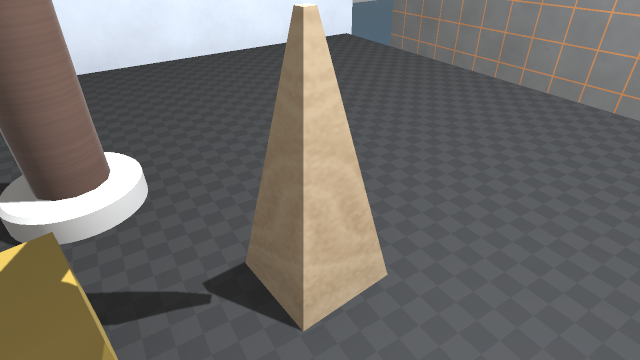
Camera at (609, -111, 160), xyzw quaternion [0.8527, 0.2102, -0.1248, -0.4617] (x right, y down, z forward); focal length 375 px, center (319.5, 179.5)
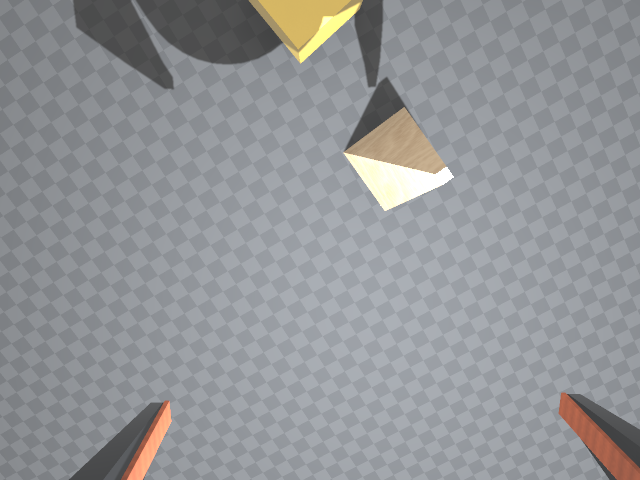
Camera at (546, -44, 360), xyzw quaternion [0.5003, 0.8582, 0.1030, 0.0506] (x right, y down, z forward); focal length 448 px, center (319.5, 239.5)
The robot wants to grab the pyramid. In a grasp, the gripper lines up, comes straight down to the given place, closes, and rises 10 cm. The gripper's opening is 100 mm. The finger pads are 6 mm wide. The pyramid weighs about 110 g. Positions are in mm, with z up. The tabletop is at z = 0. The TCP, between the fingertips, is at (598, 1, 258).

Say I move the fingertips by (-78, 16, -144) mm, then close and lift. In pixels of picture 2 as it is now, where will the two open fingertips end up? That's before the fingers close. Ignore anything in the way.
(342, 151) and (526, 148)

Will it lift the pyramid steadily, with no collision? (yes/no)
no
